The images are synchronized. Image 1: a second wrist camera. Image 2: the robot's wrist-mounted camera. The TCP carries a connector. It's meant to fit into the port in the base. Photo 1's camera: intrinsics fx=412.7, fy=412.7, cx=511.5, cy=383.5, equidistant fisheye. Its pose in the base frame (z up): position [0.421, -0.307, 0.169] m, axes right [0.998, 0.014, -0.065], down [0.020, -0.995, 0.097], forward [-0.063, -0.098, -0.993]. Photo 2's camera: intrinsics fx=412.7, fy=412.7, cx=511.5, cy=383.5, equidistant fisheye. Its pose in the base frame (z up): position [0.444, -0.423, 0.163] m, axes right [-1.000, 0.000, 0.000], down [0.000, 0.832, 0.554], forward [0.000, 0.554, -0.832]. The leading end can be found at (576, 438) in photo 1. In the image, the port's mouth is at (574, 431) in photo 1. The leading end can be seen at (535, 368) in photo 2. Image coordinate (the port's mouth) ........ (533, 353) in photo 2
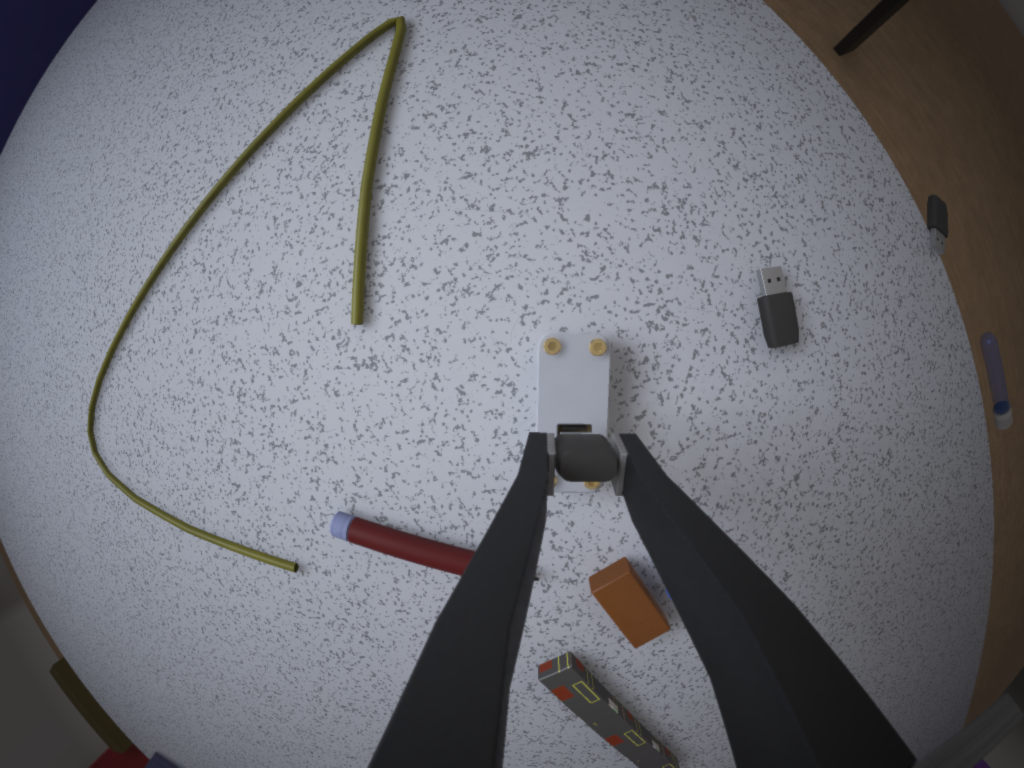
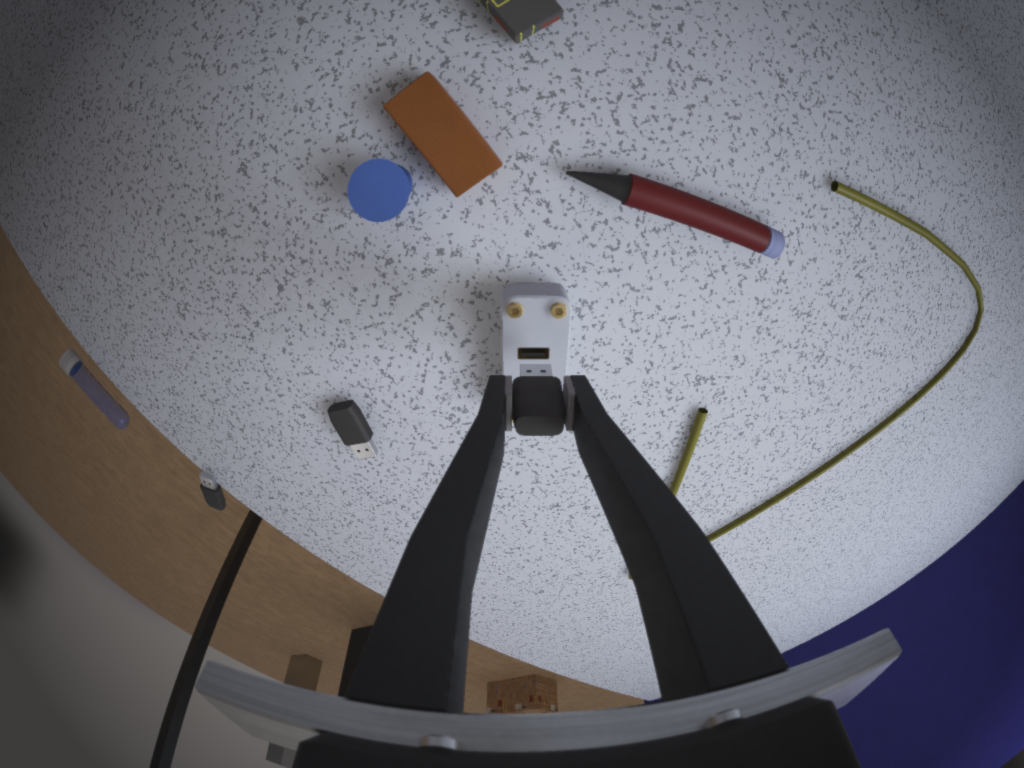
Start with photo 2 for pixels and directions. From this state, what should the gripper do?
It's lined up and straight, so push it straight in.
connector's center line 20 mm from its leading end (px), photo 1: (582, 453)
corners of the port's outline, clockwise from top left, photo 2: (517, 347), (549, 347), (548, 359), (517, 359)
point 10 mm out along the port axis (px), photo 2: (534, 366)
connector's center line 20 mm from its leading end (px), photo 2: (537, 398)
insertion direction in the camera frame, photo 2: [0.00, -0.55, 0.83]
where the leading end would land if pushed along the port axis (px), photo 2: (533, 353)
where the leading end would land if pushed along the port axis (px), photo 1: (573, 431)
